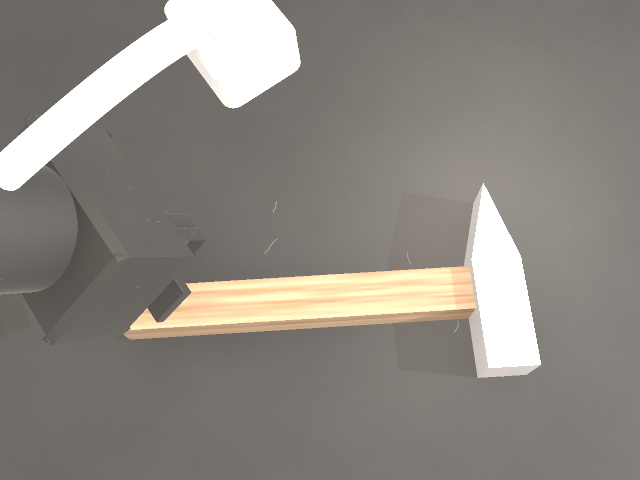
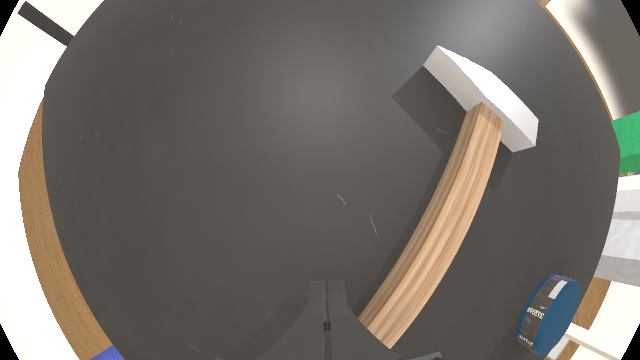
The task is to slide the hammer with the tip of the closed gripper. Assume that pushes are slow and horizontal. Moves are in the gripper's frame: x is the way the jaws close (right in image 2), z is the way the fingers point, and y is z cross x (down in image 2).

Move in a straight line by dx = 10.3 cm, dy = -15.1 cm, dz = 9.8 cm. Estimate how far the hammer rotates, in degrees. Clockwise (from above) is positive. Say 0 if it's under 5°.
31
